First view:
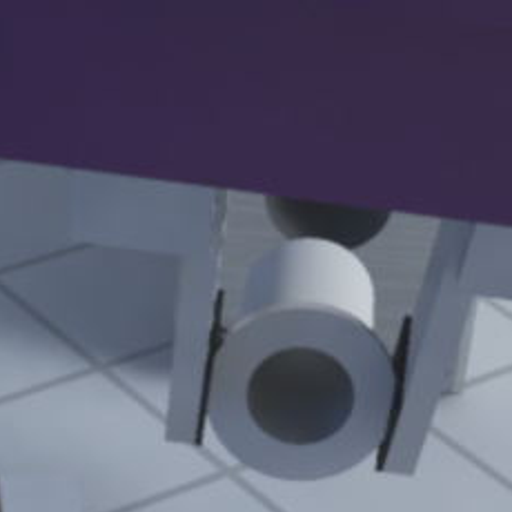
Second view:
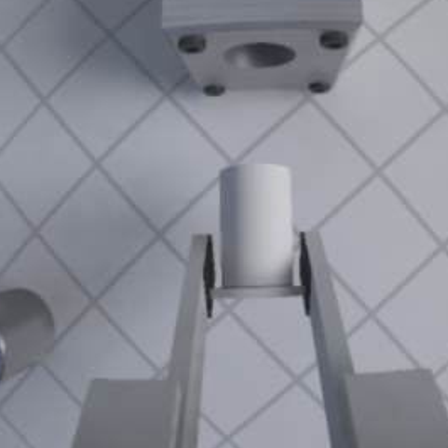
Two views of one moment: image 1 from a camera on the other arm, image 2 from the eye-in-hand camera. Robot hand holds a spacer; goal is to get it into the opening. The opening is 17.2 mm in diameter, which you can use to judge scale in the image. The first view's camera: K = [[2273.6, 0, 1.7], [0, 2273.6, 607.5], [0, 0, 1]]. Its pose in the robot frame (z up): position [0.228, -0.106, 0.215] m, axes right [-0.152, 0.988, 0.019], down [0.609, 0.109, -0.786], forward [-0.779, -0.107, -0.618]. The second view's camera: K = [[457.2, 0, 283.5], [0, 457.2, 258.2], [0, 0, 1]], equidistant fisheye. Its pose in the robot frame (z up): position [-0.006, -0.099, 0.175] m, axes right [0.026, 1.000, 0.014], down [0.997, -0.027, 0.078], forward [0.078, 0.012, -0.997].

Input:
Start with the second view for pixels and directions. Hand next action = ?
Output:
Swing the spacer's rear end 6.9 degrees away from the camera, pivoting on its tip. Shift the spacer 1.5 mm right. Then guide it straight in.
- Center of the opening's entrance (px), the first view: [329, 195]
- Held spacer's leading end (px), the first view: [307, 299]
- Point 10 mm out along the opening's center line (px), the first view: [326, 231]
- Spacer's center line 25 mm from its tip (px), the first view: [300, 386]
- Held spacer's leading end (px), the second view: [254, 172]
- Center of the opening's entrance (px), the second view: [259, 56]
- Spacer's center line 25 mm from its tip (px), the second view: [257, 284]
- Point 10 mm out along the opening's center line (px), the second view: [260, 96]
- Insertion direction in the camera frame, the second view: [-0.02, -1.00, -0.08]
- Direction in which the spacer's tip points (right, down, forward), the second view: [-0.03, -1.00, 0.04]
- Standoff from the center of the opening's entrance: 27.8 mm
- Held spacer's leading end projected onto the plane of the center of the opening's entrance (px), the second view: [253, 56]
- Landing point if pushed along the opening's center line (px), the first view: [318, 193]
